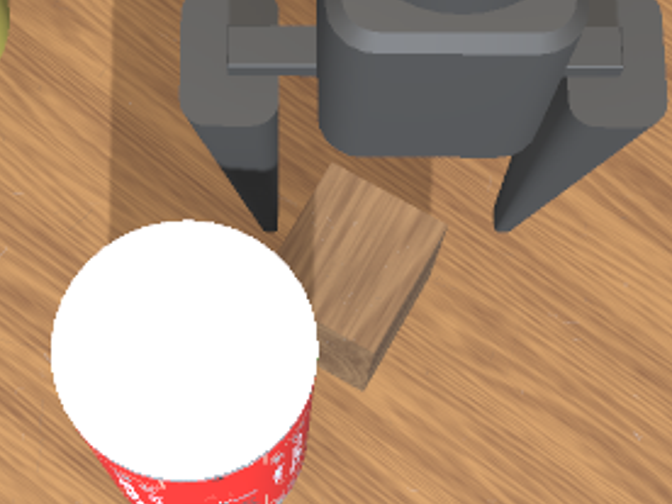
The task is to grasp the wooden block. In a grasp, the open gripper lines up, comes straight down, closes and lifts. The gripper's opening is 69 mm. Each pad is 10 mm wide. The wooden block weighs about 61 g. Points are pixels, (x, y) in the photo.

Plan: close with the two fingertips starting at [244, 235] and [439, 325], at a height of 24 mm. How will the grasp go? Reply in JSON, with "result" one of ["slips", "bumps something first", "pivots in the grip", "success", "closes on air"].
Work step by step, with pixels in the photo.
Way in: clear.
The fingers overlap it by 31 mm from their tips.
Width at the pads: 40 mm
Once gripped, the pads press on it head-on.
Weight: about 61 g
Center of mass: [348, 281], 1 mm horizontally from the middle of where it's gripped
The pads can hold that.
Answer: {"result": "success"}
